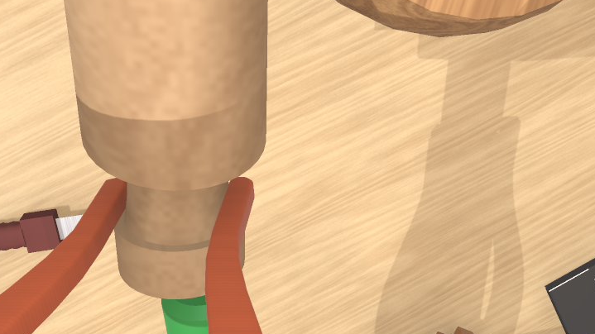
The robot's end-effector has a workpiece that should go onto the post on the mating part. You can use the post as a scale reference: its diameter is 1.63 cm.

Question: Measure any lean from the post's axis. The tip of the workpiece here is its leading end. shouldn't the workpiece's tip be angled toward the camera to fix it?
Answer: yes
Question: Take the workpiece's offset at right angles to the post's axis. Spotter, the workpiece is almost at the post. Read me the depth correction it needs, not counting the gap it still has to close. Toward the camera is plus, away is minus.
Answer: -1.2 mm
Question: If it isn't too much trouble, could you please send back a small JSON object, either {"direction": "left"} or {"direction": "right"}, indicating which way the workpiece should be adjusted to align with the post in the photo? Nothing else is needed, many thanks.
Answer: {"direction": "right"}
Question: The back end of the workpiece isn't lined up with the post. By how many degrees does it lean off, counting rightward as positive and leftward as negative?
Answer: +5°
